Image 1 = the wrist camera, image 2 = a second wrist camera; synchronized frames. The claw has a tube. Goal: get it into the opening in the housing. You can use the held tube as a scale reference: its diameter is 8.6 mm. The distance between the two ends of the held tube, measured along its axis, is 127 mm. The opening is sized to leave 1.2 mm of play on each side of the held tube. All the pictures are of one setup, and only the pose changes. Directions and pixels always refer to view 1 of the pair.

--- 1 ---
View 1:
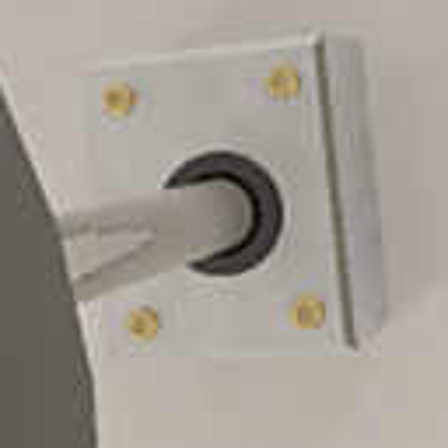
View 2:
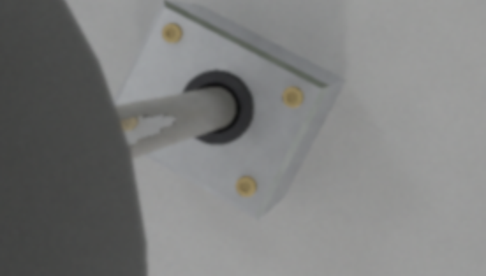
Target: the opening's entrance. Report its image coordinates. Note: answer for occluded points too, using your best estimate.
(218, 214)

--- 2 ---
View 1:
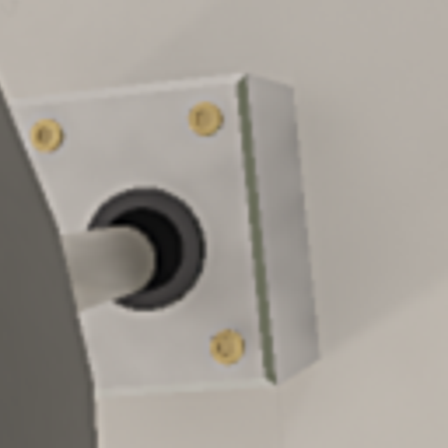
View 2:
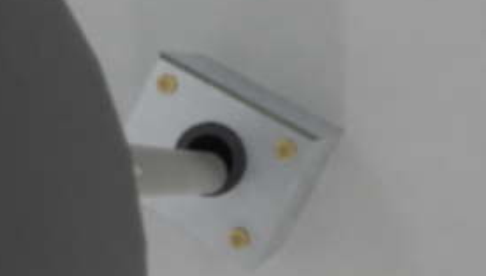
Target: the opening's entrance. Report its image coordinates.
(142, 249)
